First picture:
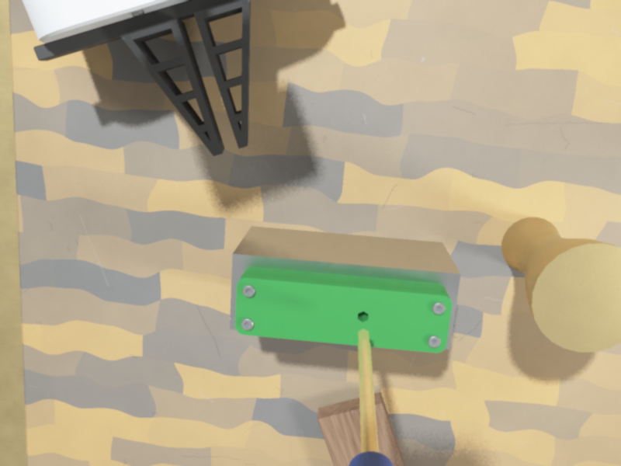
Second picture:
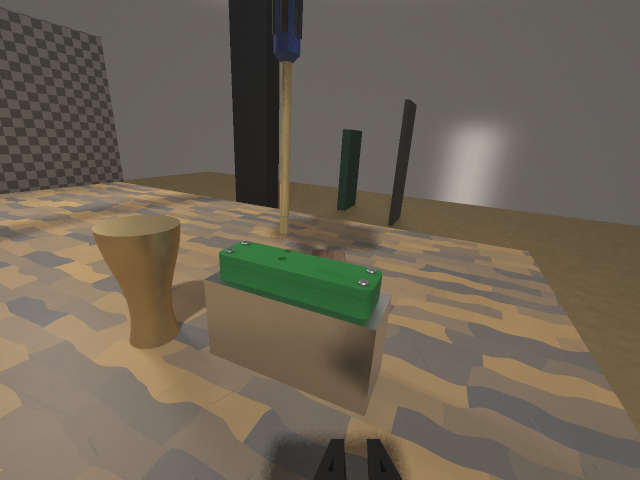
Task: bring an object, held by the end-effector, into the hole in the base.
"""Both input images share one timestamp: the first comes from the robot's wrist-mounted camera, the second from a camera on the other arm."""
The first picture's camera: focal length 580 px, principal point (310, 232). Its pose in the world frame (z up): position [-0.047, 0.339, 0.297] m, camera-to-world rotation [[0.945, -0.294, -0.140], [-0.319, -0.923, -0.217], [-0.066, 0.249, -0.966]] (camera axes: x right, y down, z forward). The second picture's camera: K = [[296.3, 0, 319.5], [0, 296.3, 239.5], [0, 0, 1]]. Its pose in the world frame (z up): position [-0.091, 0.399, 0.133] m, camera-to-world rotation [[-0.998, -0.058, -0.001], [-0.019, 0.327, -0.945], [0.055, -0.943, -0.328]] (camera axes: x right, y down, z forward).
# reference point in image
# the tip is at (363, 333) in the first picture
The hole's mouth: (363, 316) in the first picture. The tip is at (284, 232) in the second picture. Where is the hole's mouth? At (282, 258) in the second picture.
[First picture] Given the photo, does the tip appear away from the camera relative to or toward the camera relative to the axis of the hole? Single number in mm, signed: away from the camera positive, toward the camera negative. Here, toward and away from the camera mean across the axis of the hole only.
1.1
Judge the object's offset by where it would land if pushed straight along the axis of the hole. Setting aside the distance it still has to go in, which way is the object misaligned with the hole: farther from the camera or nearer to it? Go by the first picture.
Farther
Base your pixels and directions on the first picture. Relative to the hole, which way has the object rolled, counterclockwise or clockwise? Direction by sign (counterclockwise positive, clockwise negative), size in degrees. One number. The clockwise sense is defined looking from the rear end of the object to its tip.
8
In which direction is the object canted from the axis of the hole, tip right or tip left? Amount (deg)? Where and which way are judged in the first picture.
0°
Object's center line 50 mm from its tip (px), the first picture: (367, 400)
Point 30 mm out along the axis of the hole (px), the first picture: (364, 348)
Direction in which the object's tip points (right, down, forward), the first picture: [0.07, -0.25, 0.97]
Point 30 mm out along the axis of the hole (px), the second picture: (283, 206)
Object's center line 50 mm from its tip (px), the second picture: (285, 135)
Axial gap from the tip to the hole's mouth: 15.0 mm
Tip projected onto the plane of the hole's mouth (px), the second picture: (283, 258)
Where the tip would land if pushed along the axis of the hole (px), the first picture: (362, 319)
